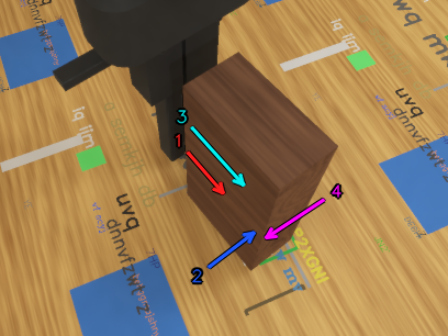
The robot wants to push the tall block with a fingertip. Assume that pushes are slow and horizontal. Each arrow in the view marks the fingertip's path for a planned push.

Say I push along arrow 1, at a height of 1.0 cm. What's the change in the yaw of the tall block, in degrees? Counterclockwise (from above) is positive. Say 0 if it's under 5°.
0
